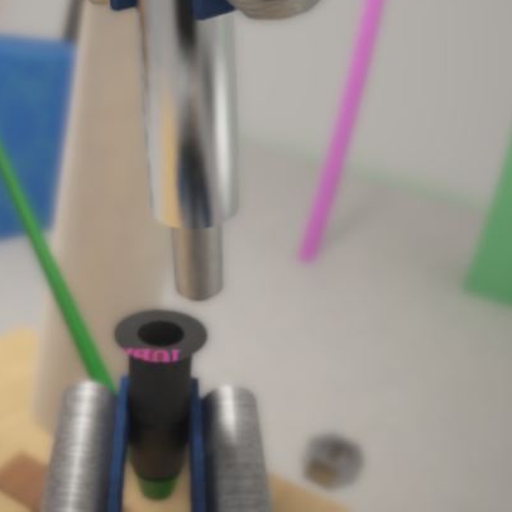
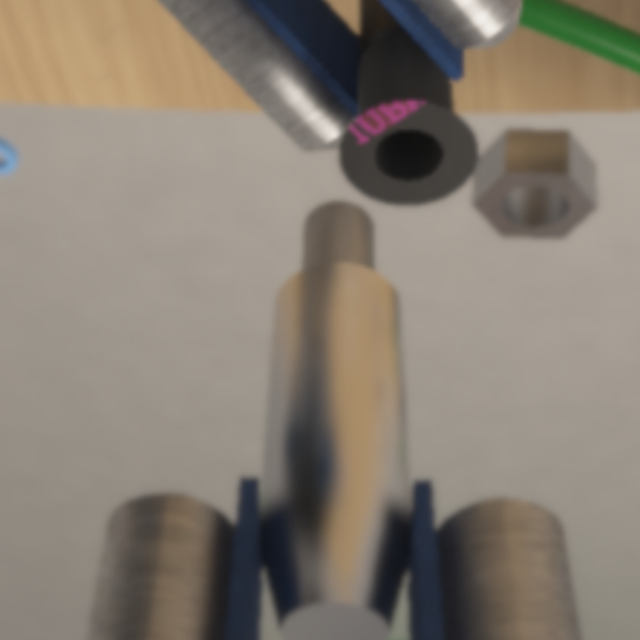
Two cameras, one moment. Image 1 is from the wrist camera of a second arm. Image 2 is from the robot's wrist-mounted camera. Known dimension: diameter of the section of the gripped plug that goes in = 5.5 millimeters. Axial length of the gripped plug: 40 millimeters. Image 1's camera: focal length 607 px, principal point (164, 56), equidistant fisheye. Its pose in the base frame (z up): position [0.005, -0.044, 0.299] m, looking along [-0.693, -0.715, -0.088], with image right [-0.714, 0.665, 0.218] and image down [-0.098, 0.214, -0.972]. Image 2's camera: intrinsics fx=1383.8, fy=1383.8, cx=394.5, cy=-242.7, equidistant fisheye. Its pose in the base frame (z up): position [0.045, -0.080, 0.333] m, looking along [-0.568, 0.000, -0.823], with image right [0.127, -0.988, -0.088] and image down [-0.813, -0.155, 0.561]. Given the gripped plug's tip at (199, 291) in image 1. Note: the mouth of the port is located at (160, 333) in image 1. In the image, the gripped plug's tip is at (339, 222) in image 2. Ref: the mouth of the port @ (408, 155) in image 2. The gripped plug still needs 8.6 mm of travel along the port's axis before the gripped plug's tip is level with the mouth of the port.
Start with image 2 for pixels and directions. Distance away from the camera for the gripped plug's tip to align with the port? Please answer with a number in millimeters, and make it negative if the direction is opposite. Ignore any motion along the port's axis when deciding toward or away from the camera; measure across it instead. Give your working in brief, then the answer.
Image 2: leading end at (339, 222), port at (408, 155)
Image 1: leading end at (199, 291), port at (160, 333)
Let g be the gap along the axis, d the offset away from image 2's camera, and s the offset to the right in image 2
s ≈ -5.7 mm
In image 2 it looks 5.1 mm out along the axis: 0.65 g + 0.76 d + 0.03 s = 5.1
In image 1 it looks 4.2 mm across the axis (right is positive): 0.63 d - 0.78 s = 4.2
Solving: g = 8.6 mm, d = -0.4 mm
So: 0.4
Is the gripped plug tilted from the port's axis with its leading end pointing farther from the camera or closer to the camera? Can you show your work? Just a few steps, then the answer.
If it were straight, the gripped plug would be seen about 43° from end-on
It's seen about 36° from end-on
Its rear end leans 43 - 36 = 7° closer to the camera, so its leading end points farther from the camera
So: farther
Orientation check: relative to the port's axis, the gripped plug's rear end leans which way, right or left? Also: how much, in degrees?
0°
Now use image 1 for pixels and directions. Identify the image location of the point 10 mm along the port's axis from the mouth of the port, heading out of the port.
(162, 264)
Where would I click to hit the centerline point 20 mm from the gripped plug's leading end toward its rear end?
(191, 125)
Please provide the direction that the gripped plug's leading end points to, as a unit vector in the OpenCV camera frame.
[0.06, 0.97, 0.25]
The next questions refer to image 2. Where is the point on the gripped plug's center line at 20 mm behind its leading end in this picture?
(336, 396)
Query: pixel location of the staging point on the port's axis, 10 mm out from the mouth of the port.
(412, 237)
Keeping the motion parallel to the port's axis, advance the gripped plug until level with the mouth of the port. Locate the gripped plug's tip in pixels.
(340, 152)
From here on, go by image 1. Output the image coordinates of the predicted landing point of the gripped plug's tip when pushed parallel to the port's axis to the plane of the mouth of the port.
(196, 352)
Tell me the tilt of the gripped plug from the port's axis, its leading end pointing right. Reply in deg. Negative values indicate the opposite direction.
5
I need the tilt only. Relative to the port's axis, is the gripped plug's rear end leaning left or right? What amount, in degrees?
5° left
